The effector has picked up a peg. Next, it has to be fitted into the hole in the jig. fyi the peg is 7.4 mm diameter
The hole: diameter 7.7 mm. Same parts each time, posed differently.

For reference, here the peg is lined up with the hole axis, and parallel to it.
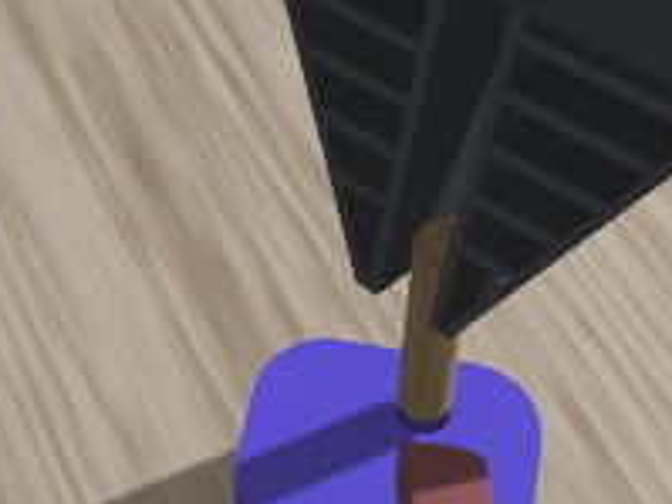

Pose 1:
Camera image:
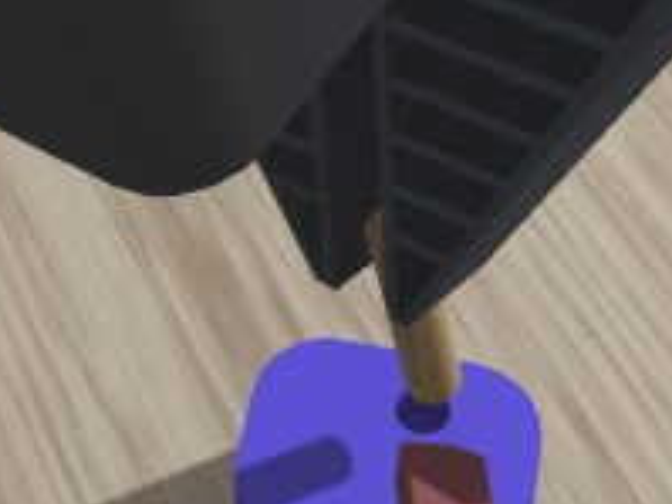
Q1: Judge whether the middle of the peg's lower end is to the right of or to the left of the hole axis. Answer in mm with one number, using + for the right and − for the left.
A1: 0.9

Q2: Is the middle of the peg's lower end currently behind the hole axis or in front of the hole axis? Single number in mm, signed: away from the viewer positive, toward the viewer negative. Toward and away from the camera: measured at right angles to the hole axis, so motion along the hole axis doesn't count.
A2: -1.1
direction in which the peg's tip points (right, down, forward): [0.22, 0.62, 0.75]
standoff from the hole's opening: 9.3 mm

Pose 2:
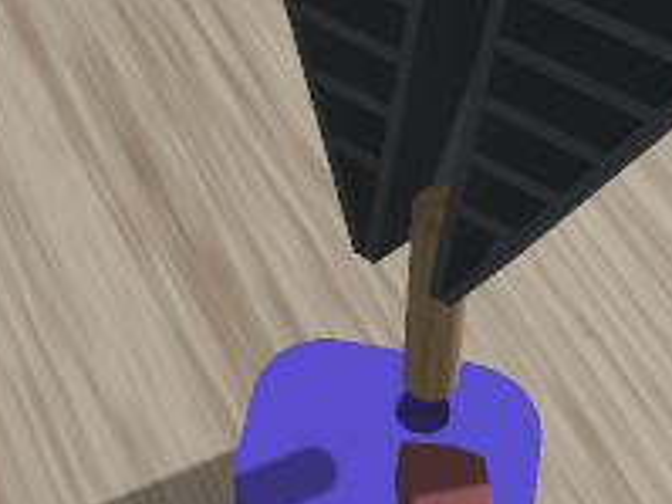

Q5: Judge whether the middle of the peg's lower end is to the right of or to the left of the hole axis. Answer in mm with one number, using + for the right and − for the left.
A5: 0.5

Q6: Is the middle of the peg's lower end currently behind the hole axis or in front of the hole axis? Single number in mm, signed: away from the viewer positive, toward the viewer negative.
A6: -1.8
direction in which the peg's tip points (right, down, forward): [0.05, 0.68, 0.73]
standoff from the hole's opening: 10.9 mm

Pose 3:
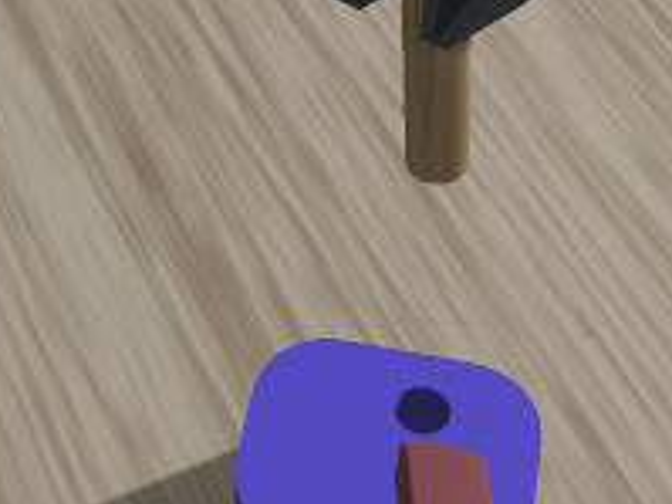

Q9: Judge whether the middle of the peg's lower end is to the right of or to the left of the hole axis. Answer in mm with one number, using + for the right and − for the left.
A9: -2.0

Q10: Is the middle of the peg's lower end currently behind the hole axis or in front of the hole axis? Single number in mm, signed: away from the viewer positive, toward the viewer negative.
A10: 2.6
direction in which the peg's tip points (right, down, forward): [0.10, 0.65, 0.76]
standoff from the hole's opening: 49.2 mm

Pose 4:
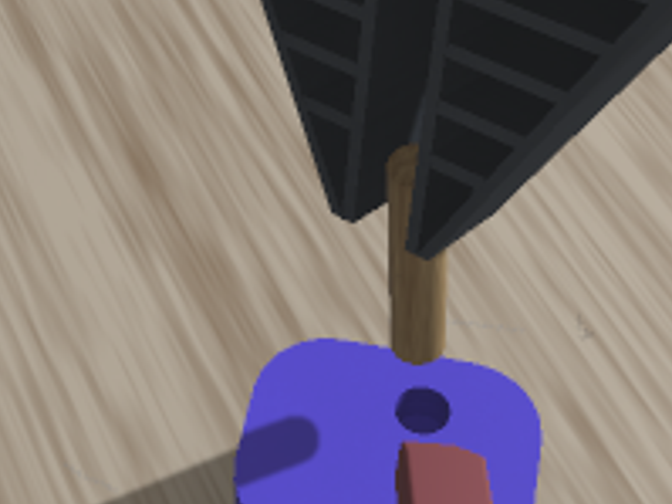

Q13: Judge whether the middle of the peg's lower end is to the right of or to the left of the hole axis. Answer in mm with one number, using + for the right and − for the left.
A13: -1.8

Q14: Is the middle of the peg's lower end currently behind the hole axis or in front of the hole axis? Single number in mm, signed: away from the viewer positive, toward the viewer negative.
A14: 3.1
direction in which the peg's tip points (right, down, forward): [0.08, 0.70, 0.71]
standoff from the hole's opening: 11.5 mm

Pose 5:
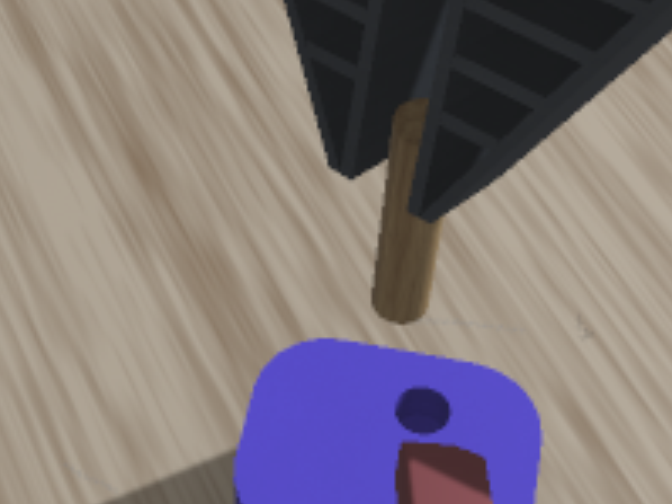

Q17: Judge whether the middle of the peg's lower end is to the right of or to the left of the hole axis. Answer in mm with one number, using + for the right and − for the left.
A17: -4.7

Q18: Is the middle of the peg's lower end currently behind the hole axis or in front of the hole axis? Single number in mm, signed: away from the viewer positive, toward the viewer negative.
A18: 0.8
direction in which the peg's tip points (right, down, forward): [0.00, 0.64, 0.76]
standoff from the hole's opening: 23.6 mm

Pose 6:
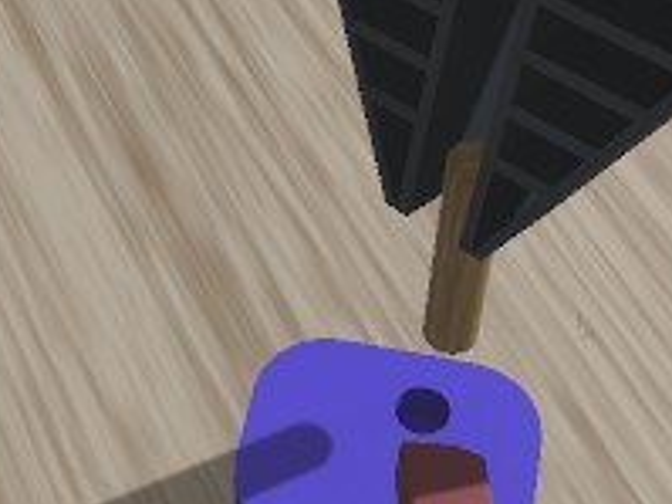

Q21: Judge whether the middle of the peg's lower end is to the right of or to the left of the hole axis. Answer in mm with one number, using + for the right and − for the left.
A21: 2.3

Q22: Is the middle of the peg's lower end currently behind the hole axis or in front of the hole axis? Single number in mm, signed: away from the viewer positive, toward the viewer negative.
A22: 4.3
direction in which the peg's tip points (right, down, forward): [0.01, 0.66, 0.75]
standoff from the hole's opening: 13.5 mm
